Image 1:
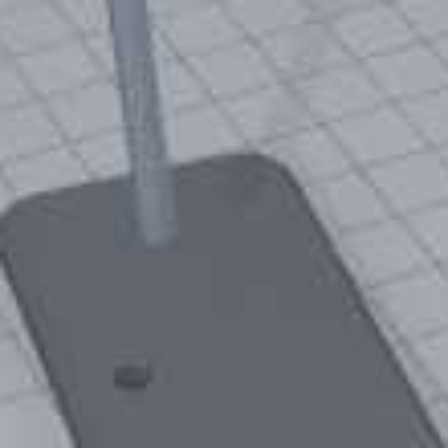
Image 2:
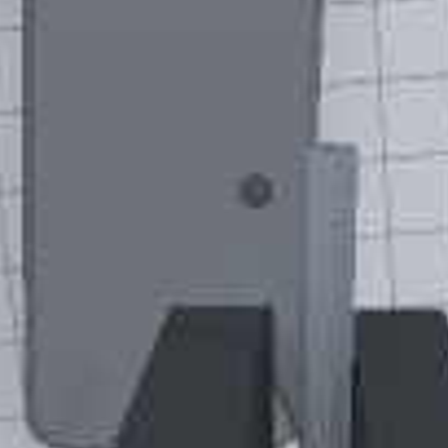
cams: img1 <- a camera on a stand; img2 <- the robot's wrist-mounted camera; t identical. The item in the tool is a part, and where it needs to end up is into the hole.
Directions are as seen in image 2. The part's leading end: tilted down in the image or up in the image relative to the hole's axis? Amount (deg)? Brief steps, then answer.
Leading end at (228, 236)
50 mm back along its center line: (279, 345)
If it were straight, that would be at (242, 329)
The difference has a component of 17.5 px down in the image
At about 8.69 px/mm, that's 17.5 / 8.69 = 2.0 mm
Its tail end leans asin(2.0 / 50) = 2° that way, so its leading end points up in the image
Answer: up, 2°
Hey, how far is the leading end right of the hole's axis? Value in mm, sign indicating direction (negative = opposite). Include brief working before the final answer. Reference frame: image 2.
Leading end at (228, 236), hole at (255, 192)
Gap along the axis ≈ 21.7 mm
Pushed straight in, it lands at (224, 207)
Its miss has a component of 31.0 px left
Scale that way ≈ 6.46 px/mm
Offset = 31.0 / 6.46 = 4.8 mm
Answer: -4.8
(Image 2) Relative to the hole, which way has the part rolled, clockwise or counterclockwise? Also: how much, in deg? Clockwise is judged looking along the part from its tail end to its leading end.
Hard to tell from this view: somewhere between 14° clockwise and 18° counterclockwise. A closer look or another angle would help.
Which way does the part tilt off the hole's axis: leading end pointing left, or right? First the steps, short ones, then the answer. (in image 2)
Leading end at (228, 236)
50 mm back along its center line: (279, 345)
If it were straight, that would be at (242, 329)
The difference has a component of 36.9 px right
At about 8.92 px/mm, that's 36.9 / 8.92 = 4.1 mm
Its tail end leans asin(4.1 / 50) = 5° that way, so its leading end points left
Answer: left
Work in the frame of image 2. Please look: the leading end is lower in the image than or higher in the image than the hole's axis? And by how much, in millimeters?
lower, 2.3 mm
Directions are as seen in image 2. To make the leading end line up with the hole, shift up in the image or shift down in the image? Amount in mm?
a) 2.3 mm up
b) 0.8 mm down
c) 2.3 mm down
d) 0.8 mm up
a
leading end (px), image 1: (158, 234)
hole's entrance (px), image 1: (133, 375)
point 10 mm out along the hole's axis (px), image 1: (131, 320)
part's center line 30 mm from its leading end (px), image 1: (133, 49)
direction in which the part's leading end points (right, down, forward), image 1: [0.16, 0.79, 0.59]
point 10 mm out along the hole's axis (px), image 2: (258, 204)
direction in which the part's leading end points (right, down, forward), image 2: [-0.17, -0.33, 0.93]
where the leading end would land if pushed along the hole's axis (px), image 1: (160, 356)
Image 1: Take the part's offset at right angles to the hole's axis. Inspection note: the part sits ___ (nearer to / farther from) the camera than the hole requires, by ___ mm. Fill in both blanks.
Farther from, 3.7 mm
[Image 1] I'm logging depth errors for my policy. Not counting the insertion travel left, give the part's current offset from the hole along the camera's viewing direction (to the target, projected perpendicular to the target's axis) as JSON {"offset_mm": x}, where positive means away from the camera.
{"offset_mm": 3.7}
